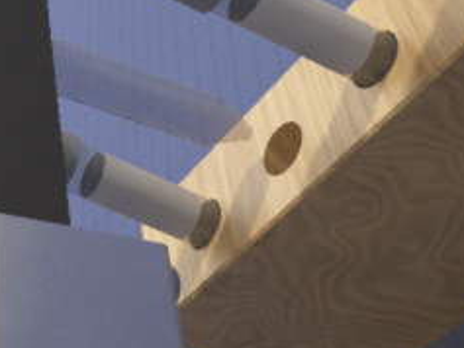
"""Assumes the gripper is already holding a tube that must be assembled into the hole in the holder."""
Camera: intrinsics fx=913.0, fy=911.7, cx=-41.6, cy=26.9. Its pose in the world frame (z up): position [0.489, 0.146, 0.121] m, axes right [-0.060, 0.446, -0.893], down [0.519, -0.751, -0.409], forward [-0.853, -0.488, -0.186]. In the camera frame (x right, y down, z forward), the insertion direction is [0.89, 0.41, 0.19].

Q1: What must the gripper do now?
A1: Tilt the tube's back end 5° toward the top of the picture, pivoting on its tip. Shift the tube 3.7 mm toward the viewer. Then push it straight in.

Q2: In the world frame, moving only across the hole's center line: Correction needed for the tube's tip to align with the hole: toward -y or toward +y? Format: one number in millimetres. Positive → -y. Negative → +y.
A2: -1.8

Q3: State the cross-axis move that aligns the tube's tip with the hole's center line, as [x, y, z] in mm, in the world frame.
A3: [3.2, 1.8, 0.0]

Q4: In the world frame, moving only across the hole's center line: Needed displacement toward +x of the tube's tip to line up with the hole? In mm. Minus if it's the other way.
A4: 3.2

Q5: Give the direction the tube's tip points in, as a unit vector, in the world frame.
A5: [-0.06, 0.07, -1.00]

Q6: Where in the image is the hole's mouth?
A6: (282, 148)

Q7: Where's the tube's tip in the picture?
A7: (249, 133)

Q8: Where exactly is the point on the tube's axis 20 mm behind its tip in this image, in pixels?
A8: (140, 95)

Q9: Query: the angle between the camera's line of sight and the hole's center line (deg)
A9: 59°

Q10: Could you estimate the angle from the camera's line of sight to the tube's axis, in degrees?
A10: 60°

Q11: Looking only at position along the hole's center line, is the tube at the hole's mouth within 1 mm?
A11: no

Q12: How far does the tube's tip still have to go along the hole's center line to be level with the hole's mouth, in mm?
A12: 4.2 mm

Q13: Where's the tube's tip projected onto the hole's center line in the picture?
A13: (260, 138)

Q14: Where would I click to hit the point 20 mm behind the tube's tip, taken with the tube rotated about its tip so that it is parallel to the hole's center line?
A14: (144, 85)

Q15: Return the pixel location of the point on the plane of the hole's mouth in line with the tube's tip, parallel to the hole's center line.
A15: (270, 143)
